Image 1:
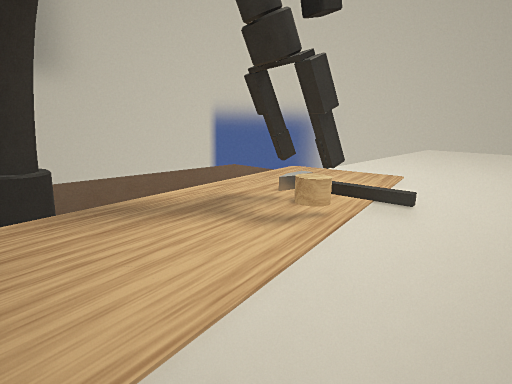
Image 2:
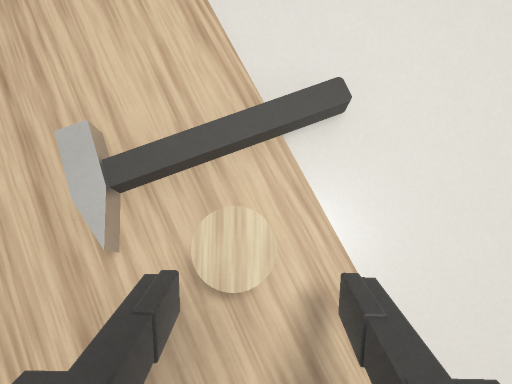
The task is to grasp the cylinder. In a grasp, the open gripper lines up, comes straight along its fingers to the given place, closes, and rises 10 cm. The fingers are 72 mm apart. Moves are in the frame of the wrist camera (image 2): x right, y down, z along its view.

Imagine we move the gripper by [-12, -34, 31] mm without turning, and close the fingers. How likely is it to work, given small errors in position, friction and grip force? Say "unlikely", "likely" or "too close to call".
too close to call

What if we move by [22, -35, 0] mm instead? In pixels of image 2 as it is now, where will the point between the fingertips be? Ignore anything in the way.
[307, 214]

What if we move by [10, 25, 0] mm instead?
[280, 348]

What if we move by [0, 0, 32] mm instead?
[258, 274]

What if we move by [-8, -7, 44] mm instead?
[244, 258]

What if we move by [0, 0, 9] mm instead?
[259, 287]

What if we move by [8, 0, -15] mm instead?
[280, 303]

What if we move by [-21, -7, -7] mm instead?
[211, 280]

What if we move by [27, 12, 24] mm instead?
[311, 301]
